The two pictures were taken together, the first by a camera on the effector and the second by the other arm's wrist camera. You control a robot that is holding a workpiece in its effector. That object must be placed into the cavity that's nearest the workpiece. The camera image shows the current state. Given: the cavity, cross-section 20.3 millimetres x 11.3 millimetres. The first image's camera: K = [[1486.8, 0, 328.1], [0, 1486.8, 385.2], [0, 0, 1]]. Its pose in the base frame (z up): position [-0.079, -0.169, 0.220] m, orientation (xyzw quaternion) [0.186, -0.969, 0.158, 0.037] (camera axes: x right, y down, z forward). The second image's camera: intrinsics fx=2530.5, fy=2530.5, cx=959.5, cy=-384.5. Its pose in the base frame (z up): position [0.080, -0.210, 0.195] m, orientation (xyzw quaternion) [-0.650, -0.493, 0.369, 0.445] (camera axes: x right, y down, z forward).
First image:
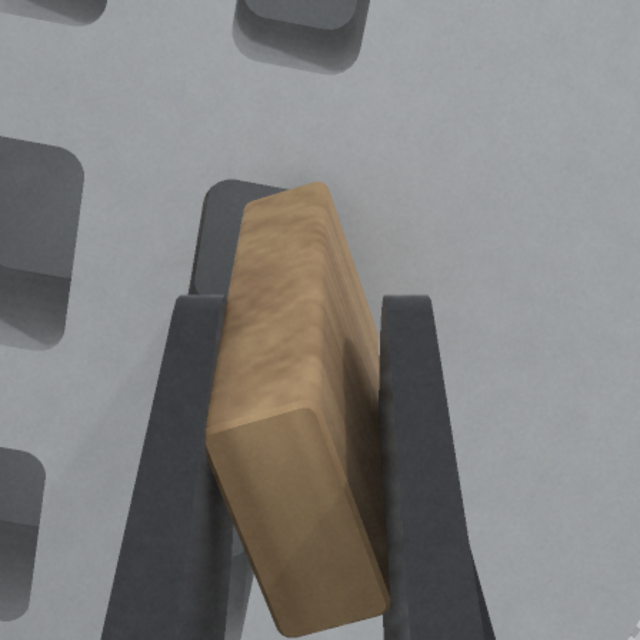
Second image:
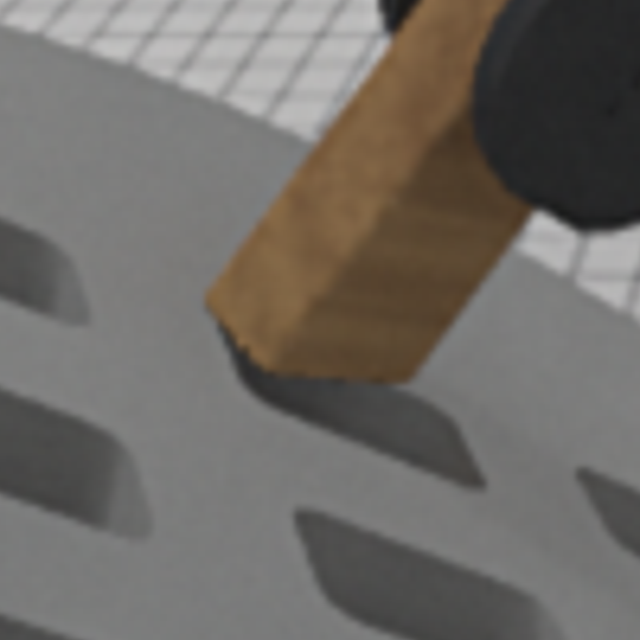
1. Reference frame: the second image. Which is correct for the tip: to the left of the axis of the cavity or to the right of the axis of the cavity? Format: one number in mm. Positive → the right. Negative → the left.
-5

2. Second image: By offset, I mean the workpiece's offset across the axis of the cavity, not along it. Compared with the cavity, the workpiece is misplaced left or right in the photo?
Left

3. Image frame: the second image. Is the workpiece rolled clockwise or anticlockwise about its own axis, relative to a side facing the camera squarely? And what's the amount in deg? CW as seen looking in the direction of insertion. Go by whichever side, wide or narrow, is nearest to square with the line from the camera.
31° clockwise

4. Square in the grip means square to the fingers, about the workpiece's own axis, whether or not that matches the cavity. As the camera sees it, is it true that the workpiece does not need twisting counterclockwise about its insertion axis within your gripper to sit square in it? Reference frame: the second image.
Yes

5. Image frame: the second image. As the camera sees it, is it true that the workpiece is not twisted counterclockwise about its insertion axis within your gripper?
No

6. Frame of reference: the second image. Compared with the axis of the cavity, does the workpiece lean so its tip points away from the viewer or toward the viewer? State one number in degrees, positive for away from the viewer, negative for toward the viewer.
0

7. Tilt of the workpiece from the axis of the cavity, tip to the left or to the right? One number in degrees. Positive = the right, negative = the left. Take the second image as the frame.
-1

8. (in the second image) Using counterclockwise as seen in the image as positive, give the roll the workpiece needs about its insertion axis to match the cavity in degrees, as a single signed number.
-29

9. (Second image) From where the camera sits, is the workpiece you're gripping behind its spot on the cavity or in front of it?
Behind

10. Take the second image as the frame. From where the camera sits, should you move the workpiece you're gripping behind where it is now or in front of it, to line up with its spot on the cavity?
In front

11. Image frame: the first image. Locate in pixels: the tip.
(312, 274)

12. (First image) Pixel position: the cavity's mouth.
(250, 288)

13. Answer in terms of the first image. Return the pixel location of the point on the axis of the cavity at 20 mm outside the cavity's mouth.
(239, 377)

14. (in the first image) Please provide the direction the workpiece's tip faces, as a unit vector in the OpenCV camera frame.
[0.01, -0.44, 0.90]

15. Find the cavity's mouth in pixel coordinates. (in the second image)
(353, 404)

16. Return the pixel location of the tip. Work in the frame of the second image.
(306, 345)

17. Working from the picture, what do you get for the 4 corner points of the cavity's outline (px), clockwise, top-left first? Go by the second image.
(211, 307), (449, 409), (495, 500), (246, 398)

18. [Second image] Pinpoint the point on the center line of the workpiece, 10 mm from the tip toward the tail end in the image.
(393, 227)

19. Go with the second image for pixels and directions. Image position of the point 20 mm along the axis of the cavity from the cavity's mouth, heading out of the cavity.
(525, 160)

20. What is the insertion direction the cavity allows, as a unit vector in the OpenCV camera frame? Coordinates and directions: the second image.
[-0.57, 0.82, -0.03]

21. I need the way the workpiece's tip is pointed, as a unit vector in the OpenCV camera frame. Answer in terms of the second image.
[-0.59, 0.81, -0.03]

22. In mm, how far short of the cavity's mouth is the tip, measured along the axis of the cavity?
0 mm

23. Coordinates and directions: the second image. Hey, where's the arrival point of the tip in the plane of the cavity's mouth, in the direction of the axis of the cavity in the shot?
(304, 348)

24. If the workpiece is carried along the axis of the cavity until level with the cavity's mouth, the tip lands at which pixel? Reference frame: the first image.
(312, 273)

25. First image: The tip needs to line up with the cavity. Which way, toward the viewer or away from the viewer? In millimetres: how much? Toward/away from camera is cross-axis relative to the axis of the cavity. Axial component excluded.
2 mm away

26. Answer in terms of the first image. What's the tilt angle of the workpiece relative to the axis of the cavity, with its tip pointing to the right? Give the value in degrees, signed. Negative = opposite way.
1

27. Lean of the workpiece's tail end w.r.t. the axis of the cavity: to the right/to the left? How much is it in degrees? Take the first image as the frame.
1° left
